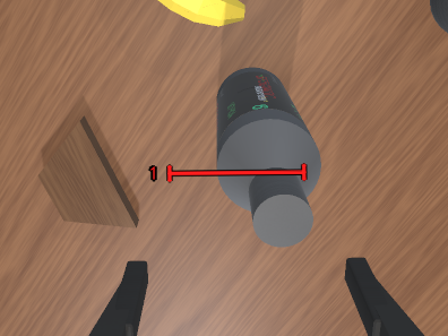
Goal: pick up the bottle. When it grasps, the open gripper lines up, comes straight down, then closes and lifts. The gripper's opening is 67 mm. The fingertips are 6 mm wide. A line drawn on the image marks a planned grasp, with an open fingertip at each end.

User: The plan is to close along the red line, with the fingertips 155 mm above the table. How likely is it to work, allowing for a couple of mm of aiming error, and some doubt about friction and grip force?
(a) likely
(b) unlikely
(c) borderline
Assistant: b
